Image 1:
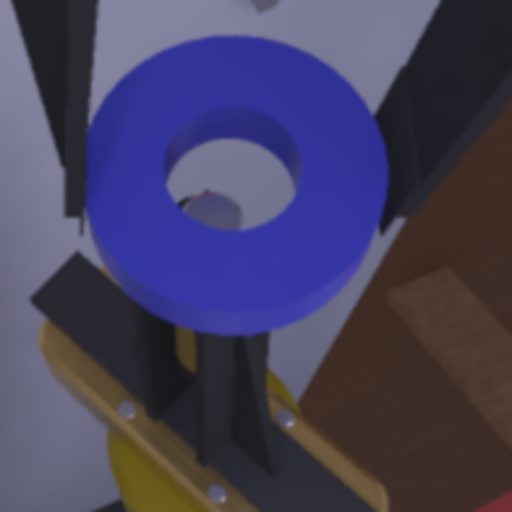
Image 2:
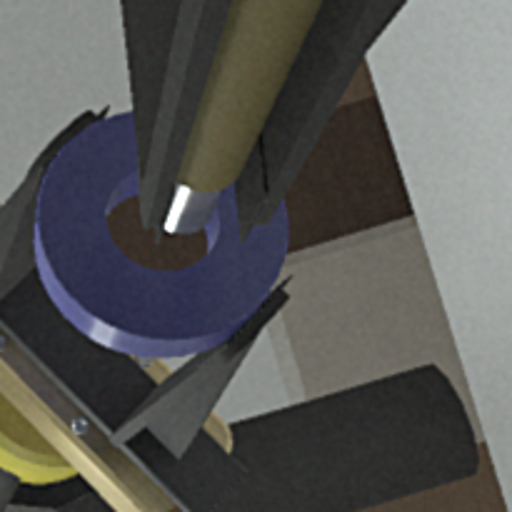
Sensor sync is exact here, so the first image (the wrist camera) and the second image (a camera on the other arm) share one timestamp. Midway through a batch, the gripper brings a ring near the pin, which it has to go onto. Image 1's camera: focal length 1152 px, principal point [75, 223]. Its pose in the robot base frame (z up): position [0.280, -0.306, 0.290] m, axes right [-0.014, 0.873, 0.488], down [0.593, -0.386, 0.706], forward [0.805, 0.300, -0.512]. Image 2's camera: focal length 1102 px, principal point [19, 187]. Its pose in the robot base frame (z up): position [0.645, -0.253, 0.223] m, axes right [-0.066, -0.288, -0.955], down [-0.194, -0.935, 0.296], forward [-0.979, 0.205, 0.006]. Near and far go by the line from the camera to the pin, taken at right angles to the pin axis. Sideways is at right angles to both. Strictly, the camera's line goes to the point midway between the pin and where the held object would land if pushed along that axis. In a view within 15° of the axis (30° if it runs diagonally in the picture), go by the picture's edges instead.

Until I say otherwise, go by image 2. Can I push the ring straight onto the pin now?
Yes. It's lined up and straight, so slide it straight on.
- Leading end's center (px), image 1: [229, 196]
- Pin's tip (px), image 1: [211, 219]
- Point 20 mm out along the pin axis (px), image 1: [214, 171]
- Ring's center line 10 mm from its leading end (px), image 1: [231, 171]
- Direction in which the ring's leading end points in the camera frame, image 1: [0.09, 0.39, 0.92]
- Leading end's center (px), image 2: [162, 218]
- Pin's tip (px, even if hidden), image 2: [182, 206]
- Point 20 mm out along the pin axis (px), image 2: [166, 246]
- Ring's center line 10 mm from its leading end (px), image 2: [155, 238]
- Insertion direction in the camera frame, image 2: [0.03, -0.42, -0.91]
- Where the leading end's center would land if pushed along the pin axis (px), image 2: [170, 197]
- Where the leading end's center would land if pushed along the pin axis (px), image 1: [227, 219]
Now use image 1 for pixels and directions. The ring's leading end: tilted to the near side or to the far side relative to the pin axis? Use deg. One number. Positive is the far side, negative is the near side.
0
